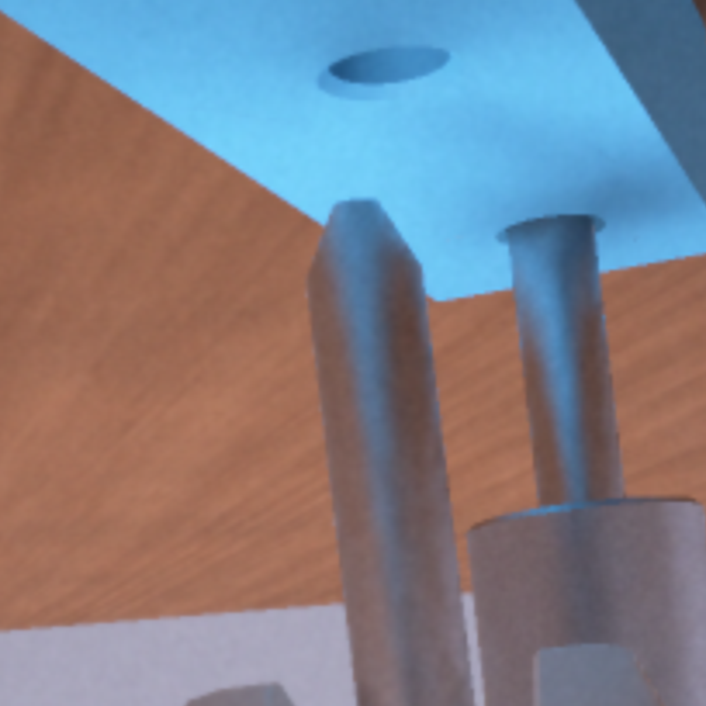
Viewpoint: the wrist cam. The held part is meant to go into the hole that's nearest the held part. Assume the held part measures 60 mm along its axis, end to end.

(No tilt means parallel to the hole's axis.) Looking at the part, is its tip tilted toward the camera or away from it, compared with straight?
toward
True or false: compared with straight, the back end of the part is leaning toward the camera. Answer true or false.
false
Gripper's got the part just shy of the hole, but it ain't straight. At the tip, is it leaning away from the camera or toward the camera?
Toward
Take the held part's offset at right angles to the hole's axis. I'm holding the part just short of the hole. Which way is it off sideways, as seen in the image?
Left.
